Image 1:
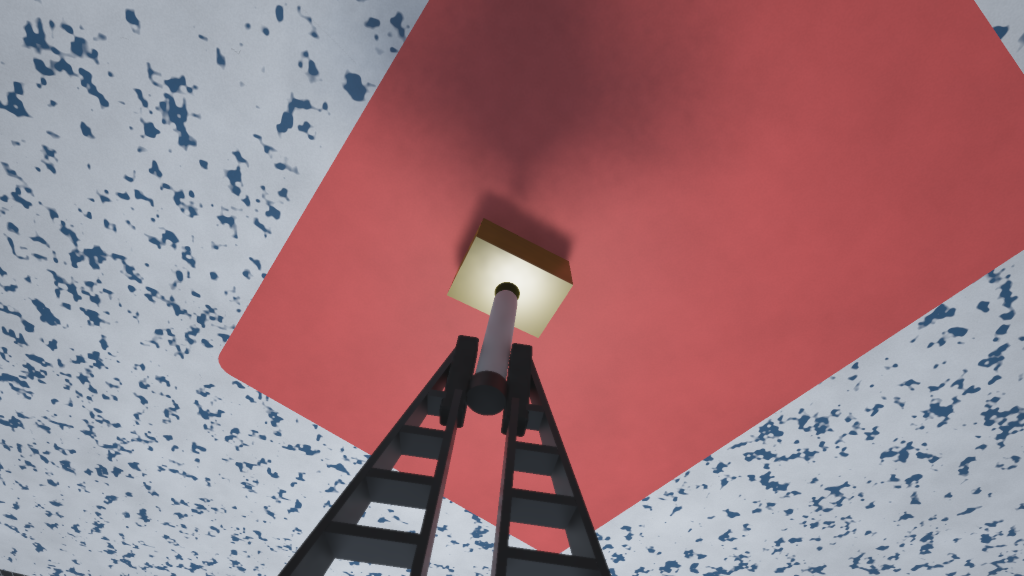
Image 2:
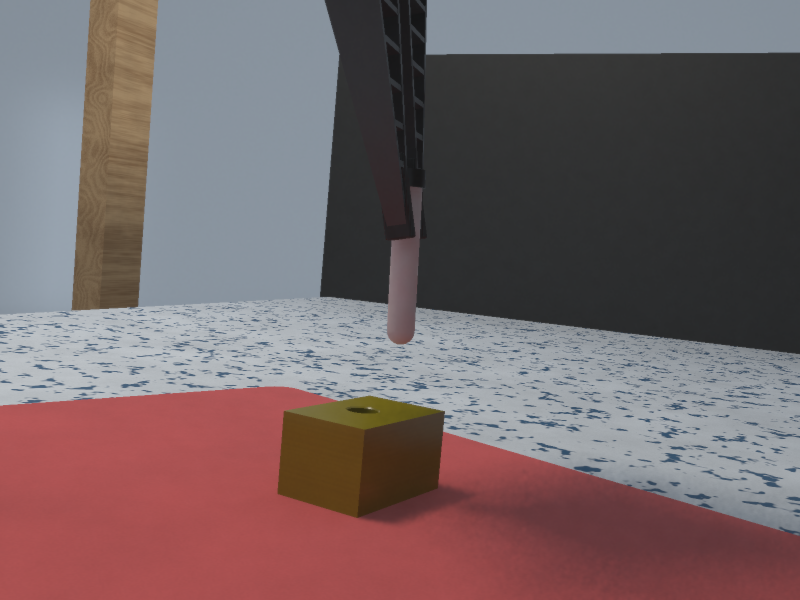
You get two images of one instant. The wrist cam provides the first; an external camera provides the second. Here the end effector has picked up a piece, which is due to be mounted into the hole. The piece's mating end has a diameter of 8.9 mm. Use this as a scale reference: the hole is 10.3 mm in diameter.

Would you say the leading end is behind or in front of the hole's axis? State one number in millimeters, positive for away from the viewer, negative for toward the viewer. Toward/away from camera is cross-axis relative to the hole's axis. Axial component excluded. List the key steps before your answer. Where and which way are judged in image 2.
Image 2: leading end at (400, 344), hole at (362, 409)
Image 1: leading end at (506, 296), hole at (507, 293)
Let g be the gap along the axis, d the offset away from image 2's camera, and s the offset to the right in image 2
s ≈ 10.1 mm
In image 2 it looks 21.6 mm out along the axis: 0.98 g + 0.2 d = 21.6
In image 1 it looks 0.0 mm across the axis (right is positive): -0.97 d - 0.24 s = 0.0
Solving: g = 22.6 mm, d = -2.5 mm
Answer: -2.5
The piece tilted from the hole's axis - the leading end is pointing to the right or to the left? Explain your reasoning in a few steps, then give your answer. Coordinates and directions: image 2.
Leading end at (400, 344)
50 mm back along its center line: (408, 187)
If it were straight, that would be at (413, 187)
The difference has a component of 5.2 px to the left
At about 3.16 px/mm, that's 5.2 / 3.16 = 1.6 mm
Its back end leans asin(1.6 / 50) = 2° that way, so its leading end points to the right
Answer: Right
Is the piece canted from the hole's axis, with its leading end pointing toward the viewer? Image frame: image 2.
Yes
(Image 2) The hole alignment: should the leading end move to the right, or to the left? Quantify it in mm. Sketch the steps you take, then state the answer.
Leading end at (400, 344), hole at (362, 409)
Gap along the axis ≈ 22.6 mm
Pushed straight in, it lands at (393, 414)
Its miss has a component of 31.3 px to the right
Scale that way ≈ 3.1 px/mm
Offset = 31.3 / 3.1 = 10.1 mm
Answer: Left, 10.1 mm
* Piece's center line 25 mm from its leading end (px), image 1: (499, 334)
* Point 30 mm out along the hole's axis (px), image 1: (502, 329)
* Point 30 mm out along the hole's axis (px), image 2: (370, 317)
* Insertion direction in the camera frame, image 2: [-0.09, 0.99, 0.07]
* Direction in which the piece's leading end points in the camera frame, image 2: [-0.05, 1.00, 0.03]
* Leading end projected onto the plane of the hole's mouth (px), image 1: (510, 271)
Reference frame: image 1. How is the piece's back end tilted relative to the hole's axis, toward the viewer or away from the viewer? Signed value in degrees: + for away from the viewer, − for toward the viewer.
2
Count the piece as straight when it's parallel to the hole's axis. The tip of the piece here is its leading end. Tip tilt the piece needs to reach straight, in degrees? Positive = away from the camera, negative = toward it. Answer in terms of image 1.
+2°
